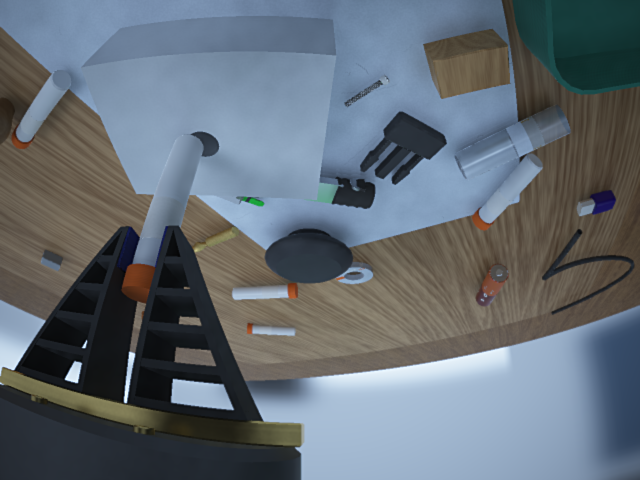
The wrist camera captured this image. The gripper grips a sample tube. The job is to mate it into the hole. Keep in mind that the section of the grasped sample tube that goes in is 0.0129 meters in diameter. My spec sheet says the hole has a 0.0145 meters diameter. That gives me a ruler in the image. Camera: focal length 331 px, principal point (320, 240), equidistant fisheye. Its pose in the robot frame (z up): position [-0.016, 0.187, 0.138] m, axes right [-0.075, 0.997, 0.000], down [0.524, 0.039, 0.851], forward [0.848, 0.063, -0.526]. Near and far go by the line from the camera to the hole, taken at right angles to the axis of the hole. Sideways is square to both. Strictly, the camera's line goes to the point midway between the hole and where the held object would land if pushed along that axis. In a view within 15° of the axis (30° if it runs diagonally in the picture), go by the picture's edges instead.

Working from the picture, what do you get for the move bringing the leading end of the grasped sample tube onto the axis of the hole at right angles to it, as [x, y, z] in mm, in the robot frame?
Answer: [0.2, 5.8, 0.0]
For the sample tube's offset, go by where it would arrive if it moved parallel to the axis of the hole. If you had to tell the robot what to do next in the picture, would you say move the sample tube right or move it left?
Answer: I'd say move it right.
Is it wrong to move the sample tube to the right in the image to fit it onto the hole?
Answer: No
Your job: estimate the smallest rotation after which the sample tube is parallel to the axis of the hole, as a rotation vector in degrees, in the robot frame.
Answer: [0, 0, 0]
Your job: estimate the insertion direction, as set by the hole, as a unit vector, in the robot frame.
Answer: [0.00, 0.00, -1.00]
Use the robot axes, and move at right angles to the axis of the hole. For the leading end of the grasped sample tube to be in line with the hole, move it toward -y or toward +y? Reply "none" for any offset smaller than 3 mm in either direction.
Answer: +y
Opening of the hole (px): (202, 144)
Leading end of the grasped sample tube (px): (189, 144)
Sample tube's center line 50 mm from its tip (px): (156, 247)
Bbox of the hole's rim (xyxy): [186, 131, 219, 156]
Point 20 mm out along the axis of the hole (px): (191, 179)
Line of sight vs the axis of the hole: 45 deg
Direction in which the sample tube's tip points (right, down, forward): [0.00, -0.85, 0.52]
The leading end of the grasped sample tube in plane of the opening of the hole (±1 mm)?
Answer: Yes
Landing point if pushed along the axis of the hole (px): (189, 144)
